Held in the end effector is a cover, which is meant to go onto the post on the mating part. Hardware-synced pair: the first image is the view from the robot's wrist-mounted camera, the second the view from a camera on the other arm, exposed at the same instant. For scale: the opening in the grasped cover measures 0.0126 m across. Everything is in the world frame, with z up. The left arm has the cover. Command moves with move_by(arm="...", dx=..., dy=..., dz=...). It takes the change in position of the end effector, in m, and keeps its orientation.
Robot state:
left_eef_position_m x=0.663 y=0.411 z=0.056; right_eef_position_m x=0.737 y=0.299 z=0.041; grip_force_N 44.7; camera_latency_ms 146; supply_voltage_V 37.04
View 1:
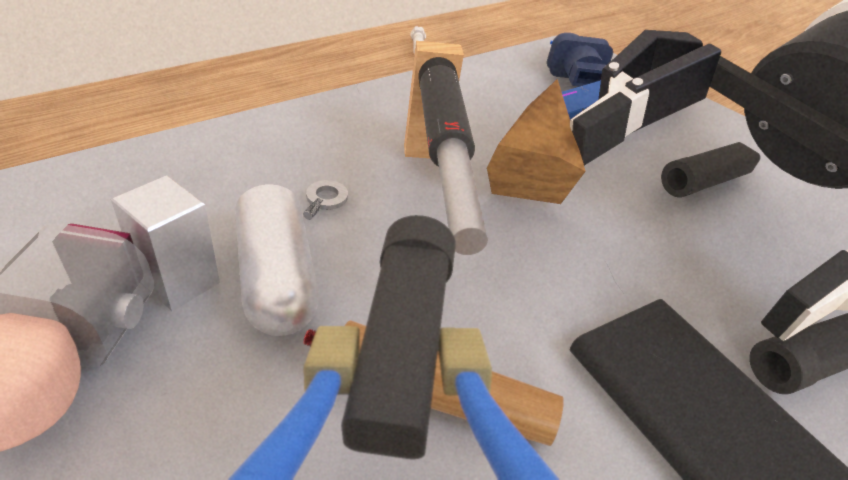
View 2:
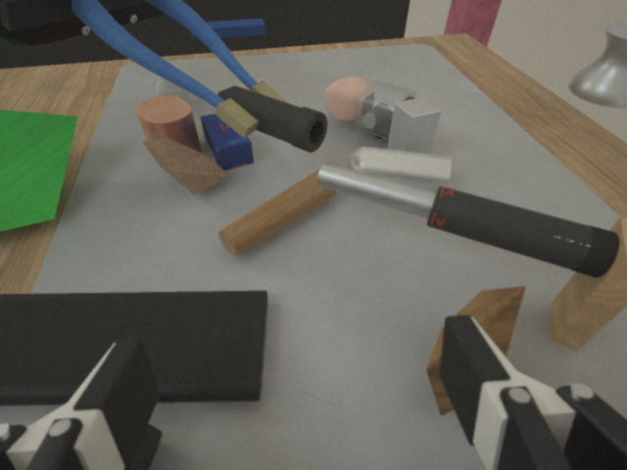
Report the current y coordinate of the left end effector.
0.411 m
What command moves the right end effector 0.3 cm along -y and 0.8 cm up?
move_by(arm="right", dx=0.000, dy=-0.003, dz=0.008)
